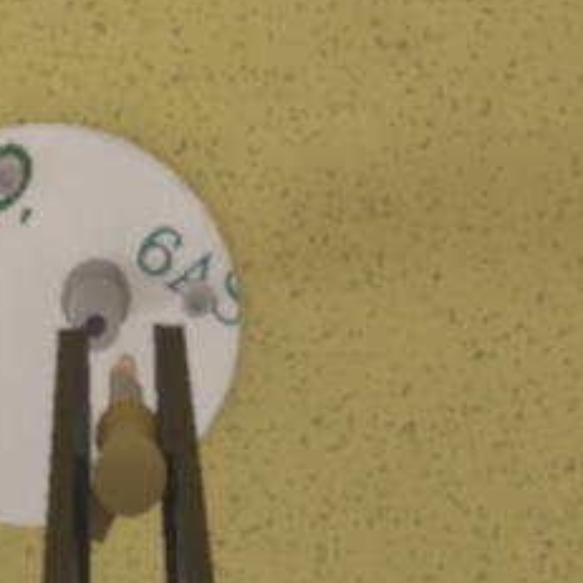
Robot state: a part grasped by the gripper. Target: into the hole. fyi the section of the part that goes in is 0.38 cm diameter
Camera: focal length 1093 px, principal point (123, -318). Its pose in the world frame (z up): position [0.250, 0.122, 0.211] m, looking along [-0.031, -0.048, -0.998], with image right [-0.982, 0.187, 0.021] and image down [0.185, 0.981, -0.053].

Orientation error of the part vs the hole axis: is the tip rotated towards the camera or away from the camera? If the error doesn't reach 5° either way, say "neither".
away
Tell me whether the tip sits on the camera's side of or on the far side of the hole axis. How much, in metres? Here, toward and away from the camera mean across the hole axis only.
0.000 m
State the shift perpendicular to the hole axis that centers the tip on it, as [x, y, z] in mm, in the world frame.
[4.8, -1.0, 0.0]
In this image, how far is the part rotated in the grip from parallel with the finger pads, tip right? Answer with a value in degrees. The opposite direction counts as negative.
0
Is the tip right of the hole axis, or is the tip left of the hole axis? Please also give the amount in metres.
right, 0.005 m
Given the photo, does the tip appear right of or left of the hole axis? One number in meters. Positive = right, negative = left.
+0.005
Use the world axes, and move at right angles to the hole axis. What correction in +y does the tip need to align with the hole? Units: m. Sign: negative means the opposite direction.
-0.001
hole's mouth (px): (95, 326)
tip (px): (125, 365)
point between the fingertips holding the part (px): (122, 382)
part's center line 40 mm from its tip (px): (129, 468)
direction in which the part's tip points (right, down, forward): [-0.01, 0.27, 0.96]
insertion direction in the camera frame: [-0.02, 0.05, 1.00]
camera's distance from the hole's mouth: 22.2 cm
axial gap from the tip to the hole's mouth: 0.012 m
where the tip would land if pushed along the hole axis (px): (123, 326)
